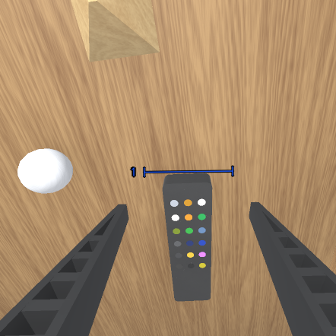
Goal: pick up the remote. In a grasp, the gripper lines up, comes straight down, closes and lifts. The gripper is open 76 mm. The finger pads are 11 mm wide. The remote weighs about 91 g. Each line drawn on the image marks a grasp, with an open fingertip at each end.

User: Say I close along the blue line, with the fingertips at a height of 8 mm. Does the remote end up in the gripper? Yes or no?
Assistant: No
